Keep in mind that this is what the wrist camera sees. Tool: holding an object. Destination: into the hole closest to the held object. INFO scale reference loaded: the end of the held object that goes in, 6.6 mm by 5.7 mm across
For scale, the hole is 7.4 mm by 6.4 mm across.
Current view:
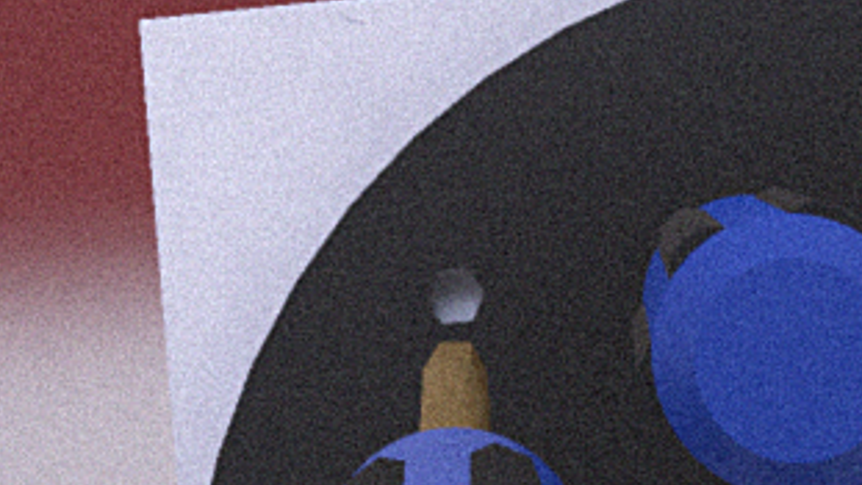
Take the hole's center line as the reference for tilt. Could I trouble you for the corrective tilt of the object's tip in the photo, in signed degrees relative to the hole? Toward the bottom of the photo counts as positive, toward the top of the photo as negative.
+8°
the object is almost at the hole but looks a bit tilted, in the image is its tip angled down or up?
its tip is angled up.
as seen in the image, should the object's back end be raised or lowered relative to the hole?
it should be raised.
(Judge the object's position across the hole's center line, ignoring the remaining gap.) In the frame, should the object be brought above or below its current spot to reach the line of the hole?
Above
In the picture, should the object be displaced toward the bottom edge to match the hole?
No
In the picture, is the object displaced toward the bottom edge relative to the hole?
Yes
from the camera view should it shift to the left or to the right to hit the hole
to the left
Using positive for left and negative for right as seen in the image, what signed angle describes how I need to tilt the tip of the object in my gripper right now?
-4°
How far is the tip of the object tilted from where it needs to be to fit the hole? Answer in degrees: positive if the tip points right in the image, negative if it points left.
-4°
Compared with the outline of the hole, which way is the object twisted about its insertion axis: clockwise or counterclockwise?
It's twisted clockwise.
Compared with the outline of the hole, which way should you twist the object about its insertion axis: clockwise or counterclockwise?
Twist it counterclockwise.
